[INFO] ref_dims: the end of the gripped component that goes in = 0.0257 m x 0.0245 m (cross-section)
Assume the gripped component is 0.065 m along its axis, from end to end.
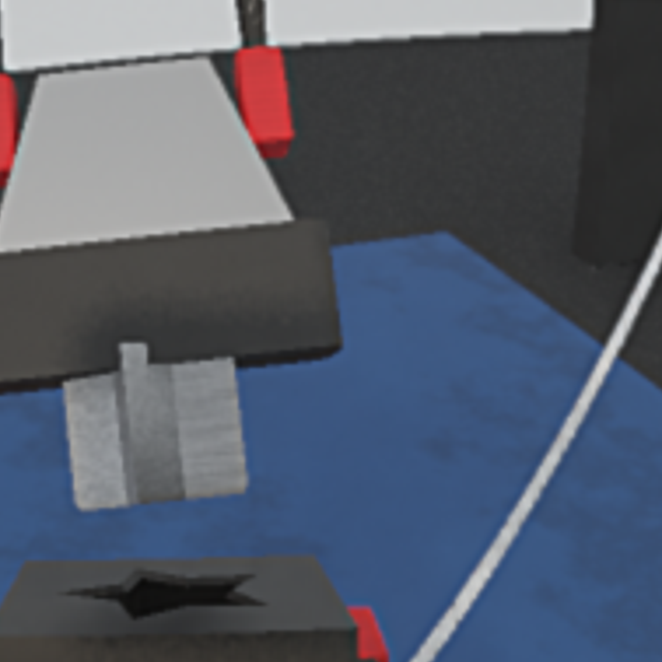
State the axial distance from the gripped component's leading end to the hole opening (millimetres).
11
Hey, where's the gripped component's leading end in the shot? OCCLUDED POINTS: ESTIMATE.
(169, 501)
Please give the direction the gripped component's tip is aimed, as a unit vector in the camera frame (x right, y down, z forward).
[0.11, 0.99, -0.11]
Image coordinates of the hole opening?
(170, 591)
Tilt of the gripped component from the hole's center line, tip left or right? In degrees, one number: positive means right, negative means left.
5
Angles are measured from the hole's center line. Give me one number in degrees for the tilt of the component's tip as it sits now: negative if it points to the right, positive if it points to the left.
-5°
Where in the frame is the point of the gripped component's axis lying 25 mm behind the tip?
(151, 330)
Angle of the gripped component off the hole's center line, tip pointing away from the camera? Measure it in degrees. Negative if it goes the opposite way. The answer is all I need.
-9
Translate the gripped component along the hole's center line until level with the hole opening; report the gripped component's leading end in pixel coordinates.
(171, 575)
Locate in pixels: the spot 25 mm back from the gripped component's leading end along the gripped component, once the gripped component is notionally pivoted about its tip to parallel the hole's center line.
(166, 327)
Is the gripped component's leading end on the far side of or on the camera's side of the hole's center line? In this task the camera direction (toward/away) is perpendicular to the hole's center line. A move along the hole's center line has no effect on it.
Far side
